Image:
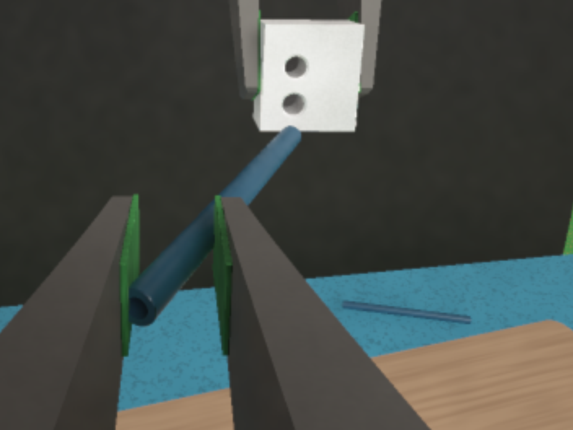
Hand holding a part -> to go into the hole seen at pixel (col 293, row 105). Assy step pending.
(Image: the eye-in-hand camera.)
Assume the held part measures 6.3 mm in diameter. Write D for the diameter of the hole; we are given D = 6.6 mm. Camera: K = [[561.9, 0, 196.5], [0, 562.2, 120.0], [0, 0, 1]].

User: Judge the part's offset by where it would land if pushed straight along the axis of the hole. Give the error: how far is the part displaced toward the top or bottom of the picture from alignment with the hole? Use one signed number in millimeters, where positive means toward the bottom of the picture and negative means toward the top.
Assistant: +9 mm
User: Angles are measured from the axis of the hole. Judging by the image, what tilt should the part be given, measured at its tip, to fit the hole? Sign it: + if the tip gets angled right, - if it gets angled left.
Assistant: -24°
